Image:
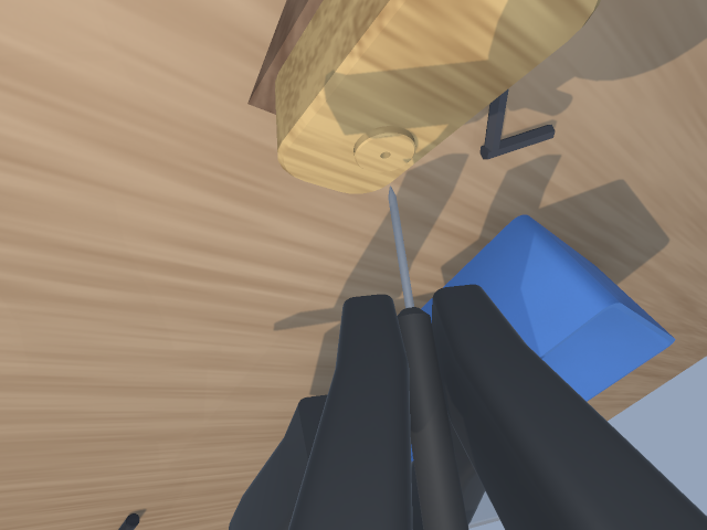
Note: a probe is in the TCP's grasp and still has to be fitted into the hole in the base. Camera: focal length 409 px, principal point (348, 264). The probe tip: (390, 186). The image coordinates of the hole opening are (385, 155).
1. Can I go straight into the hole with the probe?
Yes. It's lined up and straight, so slide it straight in.
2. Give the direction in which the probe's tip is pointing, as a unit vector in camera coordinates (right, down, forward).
[-0.10, -0.92, 0.38]
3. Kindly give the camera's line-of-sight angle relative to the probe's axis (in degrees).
58
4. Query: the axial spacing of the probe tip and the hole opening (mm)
8.8
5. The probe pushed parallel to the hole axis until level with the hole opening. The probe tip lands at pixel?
(385, 155)
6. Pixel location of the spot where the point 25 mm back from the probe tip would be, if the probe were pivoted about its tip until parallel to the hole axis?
(406, 287)
